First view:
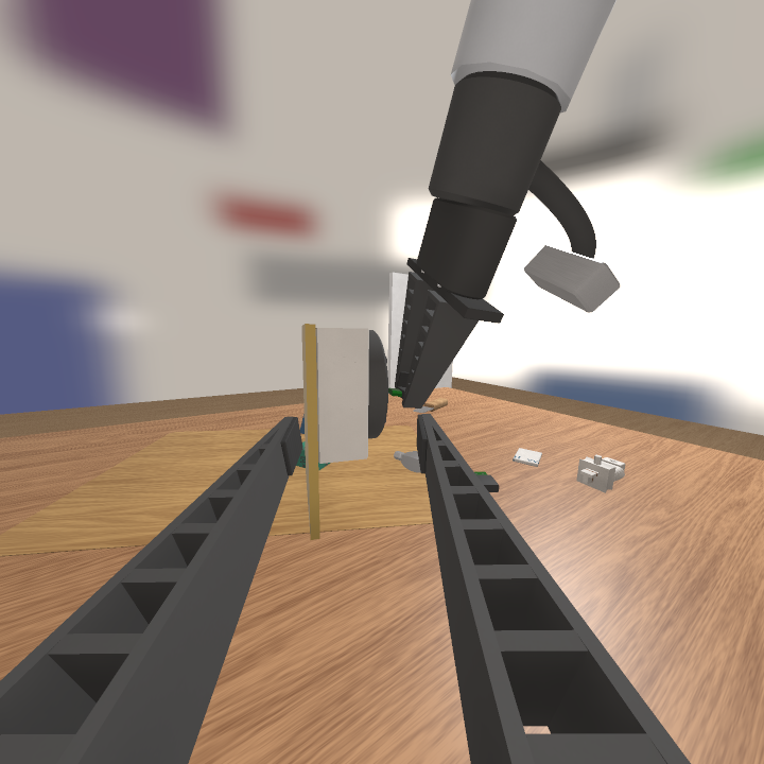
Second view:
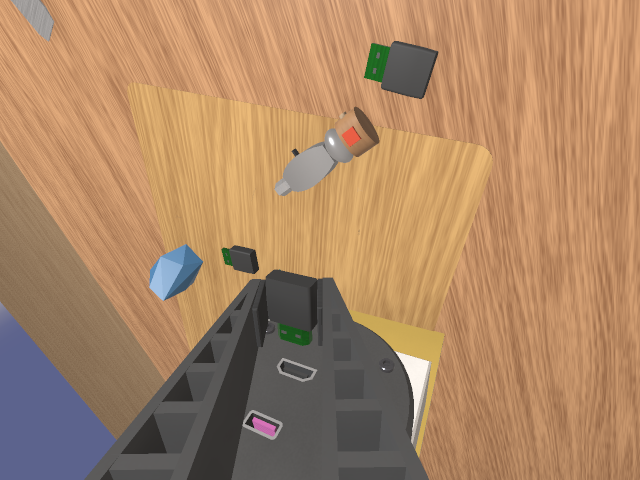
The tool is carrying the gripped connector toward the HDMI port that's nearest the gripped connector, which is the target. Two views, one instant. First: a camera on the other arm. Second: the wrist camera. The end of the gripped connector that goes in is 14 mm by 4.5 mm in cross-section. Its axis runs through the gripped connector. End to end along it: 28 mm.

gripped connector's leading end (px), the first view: [389, 391]
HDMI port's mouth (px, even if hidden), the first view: [371, 389]
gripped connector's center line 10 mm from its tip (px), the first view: [400, 392]
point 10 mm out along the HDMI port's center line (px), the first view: [383, 389]
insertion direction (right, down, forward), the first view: [-0.96, 0.03, -0.27]
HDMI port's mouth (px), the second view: [295, 370]
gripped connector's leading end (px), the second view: [294, 339]
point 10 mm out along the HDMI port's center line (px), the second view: [292, 354]
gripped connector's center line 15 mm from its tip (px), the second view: [292, 307]
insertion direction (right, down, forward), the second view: [0.07, 0.86, 0.51]
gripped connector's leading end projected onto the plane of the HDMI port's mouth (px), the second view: [298, 366]
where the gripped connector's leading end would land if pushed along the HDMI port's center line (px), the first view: [371, 392]
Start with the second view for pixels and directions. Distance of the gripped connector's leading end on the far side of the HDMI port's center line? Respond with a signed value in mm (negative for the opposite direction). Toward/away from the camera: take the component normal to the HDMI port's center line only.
1.7
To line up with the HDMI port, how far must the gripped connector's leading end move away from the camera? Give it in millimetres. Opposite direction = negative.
-1.7
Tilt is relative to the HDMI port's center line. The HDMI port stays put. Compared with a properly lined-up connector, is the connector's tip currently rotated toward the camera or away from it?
The tip is rotated 6° toward the camera.
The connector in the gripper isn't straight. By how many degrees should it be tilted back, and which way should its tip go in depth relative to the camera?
6°, tip away from the camera
